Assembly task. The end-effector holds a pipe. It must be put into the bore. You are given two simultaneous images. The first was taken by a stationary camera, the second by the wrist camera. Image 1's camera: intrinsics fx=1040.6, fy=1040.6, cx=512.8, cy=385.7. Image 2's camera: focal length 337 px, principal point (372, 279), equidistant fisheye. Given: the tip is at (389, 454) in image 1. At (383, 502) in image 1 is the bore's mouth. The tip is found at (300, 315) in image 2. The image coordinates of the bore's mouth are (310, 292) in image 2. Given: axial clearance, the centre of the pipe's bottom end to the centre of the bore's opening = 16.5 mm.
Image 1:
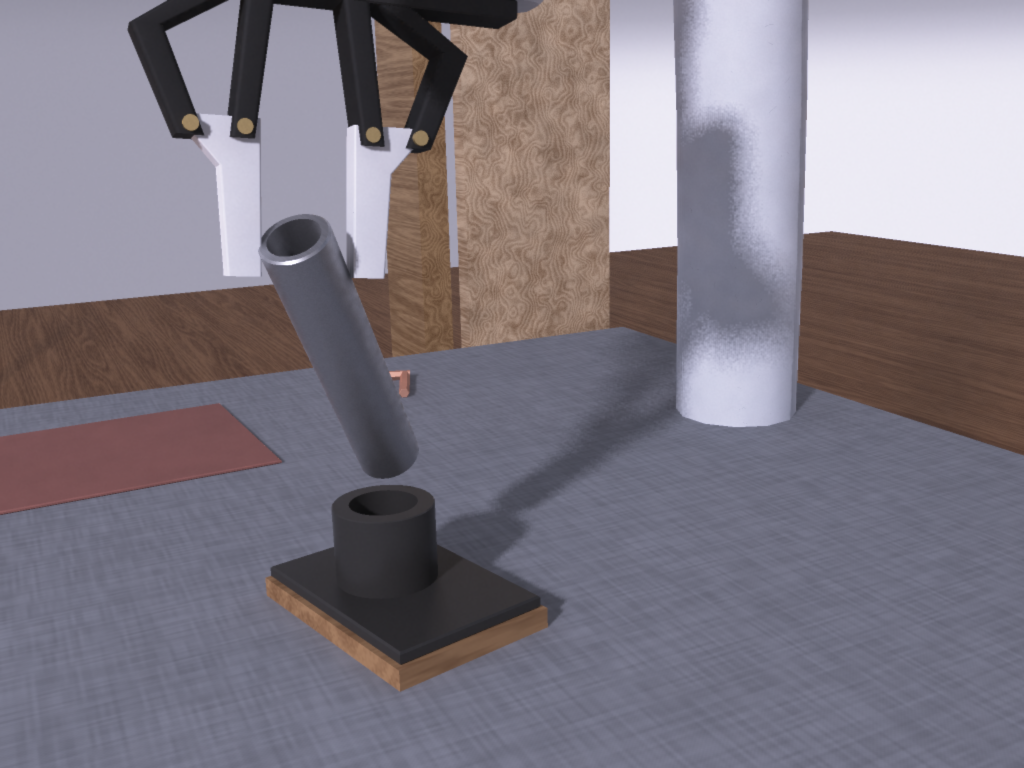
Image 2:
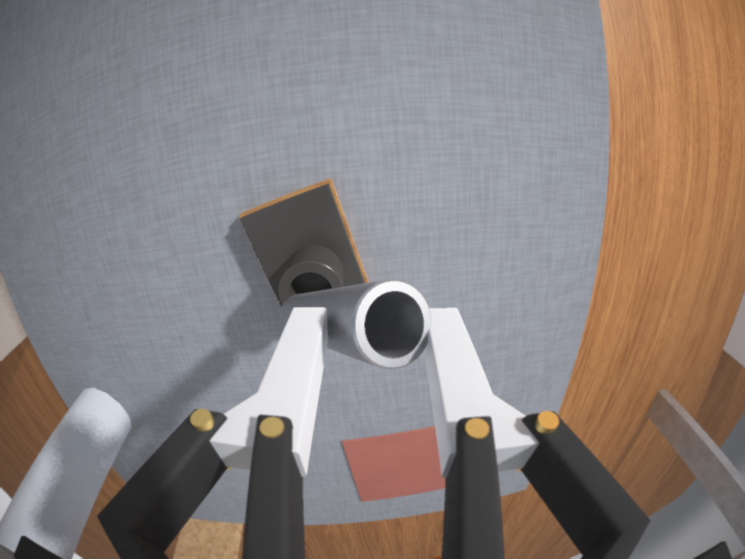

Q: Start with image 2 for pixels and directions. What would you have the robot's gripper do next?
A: Tilt the pipe's rear end 13° to the left and 32° further from the camera, pivoting on its tip. Shift the pipe 3.0 mm to the right and 6.2 mm nearer to the camera. Then push it straight in.
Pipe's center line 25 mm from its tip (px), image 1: (370, 410)
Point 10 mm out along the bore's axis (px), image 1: (381, 476)
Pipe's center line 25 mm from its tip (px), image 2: (312, 316)
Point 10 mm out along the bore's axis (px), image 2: (309, 300)
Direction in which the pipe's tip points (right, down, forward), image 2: [-0.42, 0.08, 0.90]
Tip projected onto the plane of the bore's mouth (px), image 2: (303, 300)
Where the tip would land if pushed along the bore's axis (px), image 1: (391, 495)
